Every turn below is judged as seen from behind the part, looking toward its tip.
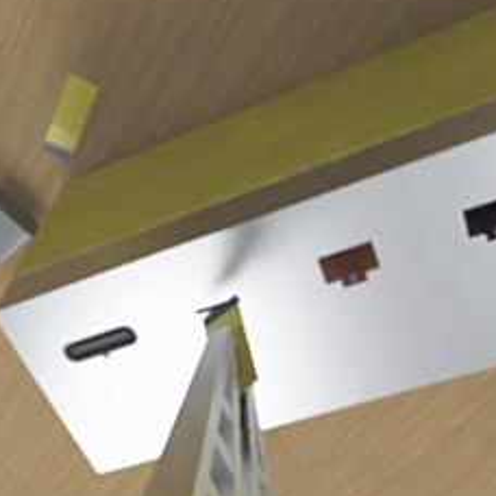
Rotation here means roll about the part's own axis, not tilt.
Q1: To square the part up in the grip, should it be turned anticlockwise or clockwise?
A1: Clockwise
